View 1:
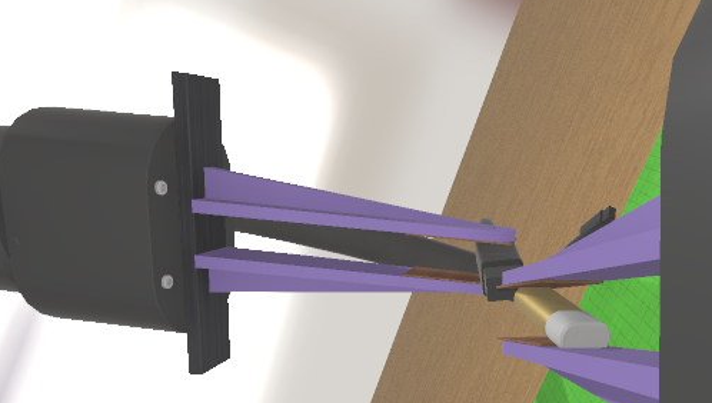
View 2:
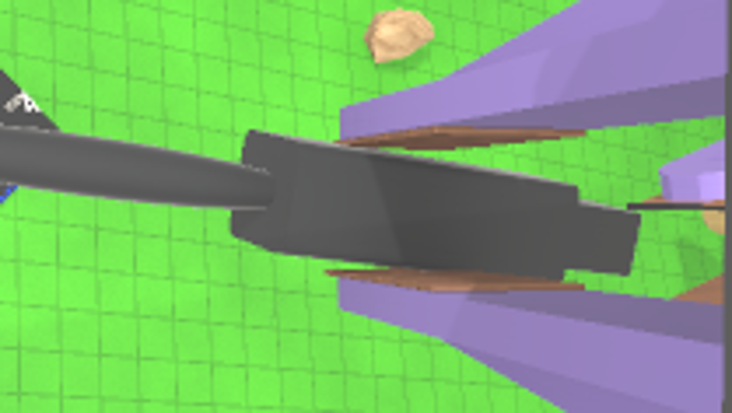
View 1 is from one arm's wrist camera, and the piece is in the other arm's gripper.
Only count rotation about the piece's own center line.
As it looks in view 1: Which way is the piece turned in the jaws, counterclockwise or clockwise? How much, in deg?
counterclockwise, 9 degrees
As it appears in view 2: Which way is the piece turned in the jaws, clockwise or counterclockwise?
clockwise
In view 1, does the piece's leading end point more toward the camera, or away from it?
toward
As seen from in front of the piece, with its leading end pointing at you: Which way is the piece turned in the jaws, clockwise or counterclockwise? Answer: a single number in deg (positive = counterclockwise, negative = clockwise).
9
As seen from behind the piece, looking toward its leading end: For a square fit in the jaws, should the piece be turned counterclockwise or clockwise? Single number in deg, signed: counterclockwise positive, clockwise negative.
9
